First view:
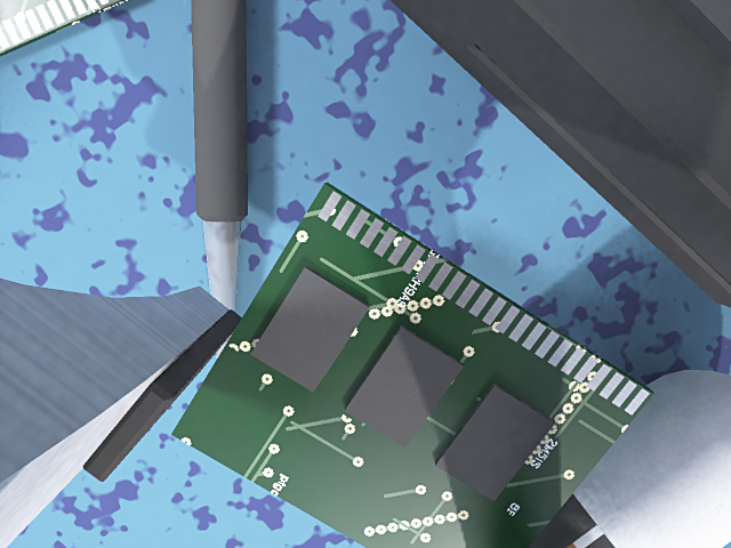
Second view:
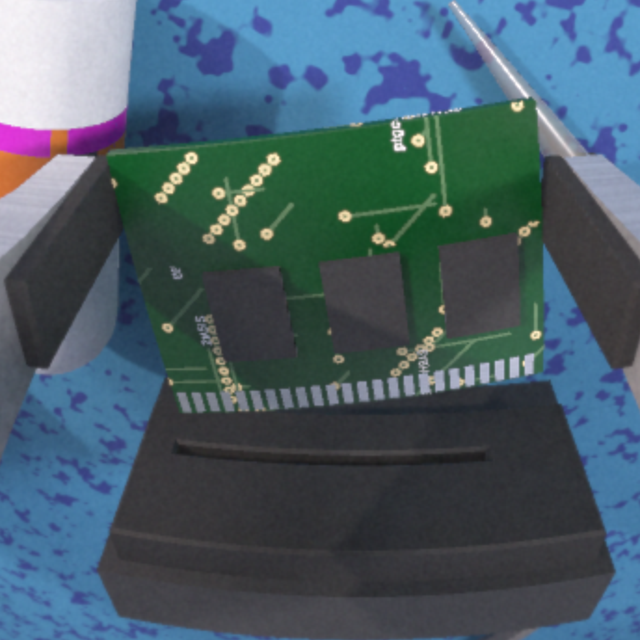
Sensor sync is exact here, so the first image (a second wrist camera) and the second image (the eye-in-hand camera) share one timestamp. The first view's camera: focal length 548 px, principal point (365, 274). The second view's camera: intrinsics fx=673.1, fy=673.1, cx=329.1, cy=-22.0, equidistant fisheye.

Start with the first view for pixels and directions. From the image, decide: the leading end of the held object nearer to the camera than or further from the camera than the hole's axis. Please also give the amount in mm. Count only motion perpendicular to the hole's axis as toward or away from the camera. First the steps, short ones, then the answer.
The first view: leading end at (493, 289), hole at (610, 176)
The second view: leading end at (360, 399), hole at (331, 457)
Let g be the gap along the axis, d the offset away from the first view's camera, and s the offset to the right in the first view
s ≈ -1.4 mm
In the first view it looks 18.4 mm out along the axis: 0.96 g + 0.27 d = 18.4
In the second view it looks 8.2 mm out along the axis: 0.64 g + 0.73 d - 0.24 s = 8.2
Solving: g = 21.4 mm, d = -8.0 mm
Final answer: 8.0 mm nearer
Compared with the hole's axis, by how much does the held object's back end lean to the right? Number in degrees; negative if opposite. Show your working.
Leading end at (493, 289)
30 mm back along its center line: (364, 470)
If it were straight, that would be at (339, 460)
The difference has a component of 26.0 px to the right
At about 7.7 px/mm, that's 26.0 / 7.7 = 3.4 mm
Its back end leans asin(3.4 / 30) = 7° that way, so its leading end points to the left
Final answer: +7
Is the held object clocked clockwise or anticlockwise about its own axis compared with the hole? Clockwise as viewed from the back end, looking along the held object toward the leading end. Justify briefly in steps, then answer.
Across its leading end, its midline runs from (329, 183) to (648, 388)
Matched to the hole, that would run from (328, 184) to (645, 385)
So it's rolled about 2° anticlockwise
Final answer: anticlockwise
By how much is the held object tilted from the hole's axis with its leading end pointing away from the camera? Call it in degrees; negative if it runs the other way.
-6
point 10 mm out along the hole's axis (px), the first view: (558, 233)
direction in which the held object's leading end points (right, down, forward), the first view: [0.54, -0.82, -0.19]
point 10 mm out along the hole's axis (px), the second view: (331, 417)
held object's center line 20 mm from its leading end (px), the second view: (340, 279)
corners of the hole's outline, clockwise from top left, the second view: (178, 441), (486, 448), (488, 458), (175, 451)
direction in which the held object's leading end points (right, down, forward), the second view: [0.14, 0.99, 0.10]
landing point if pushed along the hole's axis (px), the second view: (356, 490)
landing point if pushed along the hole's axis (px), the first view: (614, 155)
